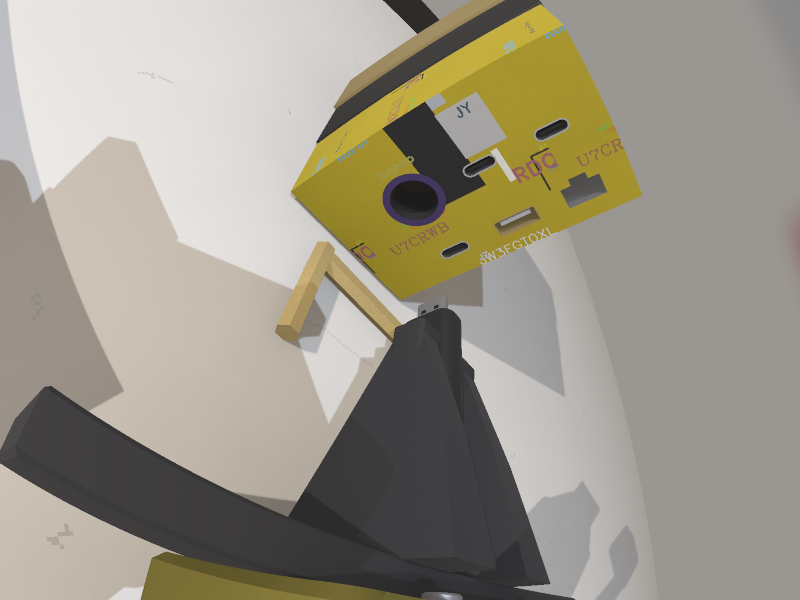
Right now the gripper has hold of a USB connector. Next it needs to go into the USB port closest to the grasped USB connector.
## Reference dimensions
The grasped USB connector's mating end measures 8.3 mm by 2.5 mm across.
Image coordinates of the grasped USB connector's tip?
(432, 302)
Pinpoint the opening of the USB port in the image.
(454, 250)
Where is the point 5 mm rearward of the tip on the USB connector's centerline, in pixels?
(432, 317)
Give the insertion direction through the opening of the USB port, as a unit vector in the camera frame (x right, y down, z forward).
[0.11, -0.73, 0.67]
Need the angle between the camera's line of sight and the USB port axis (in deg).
41
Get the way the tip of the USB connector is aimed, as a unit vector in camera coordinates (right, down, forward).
[0.08, -0.71, 0.70]
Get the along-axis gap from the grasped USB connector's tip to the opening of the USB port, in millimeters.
26
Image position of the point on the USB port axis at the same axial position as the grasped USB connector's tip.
(452, 317)
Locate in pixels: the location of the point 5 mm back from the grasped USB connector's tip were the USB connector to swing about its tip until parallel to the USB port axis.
(431, 318)
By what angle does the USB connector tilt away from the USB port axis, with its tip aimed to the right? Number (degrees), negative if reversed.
-2
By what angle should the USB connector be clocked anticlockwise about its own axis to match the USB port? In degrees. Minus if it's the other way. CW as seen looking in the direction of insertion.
1
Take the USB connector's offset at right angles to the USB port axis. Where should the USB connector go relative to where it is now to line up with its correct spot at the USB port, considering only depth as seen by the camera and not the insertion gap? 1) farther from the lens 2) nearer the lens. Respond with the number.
1
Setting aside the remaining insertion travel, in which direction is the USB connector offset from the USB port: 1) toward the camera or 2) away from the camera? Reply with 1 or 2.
1
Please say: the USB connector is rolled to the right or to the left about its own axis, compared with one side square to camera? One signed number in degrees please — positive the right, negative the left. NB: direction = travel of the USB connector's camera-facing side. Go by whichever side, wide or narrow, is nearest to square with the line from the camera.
-34
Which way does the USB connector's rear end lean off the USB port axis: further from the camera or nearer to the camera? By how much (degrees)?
2° nearer
